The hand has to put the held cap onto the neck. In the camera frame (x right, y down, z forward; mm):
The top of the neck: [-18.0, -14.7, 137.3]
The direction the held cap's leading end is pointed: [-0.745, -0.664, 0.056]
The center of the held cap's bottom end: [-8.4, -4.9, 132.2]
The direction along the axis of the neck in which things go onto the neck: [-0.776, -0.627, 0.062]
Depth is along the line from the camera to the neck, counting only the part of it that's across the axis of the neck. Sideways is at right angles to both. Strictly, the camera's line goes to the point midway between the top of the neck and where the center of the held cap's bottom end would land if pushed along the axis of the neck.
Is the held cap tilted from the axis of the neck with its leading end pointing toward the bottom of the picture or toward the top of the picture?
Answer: up
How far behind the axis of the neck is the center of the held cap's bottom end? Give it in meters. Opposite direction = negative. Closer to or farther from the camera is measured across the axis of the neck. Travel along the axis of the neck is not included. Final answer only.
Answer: -0.004
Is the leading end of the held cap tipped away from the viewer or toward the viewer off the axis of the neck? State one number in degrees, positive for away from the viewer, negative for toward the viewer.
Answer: 0
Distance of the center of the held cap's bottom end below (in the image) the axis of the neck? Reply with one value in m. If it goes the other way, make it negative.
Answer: 0.002
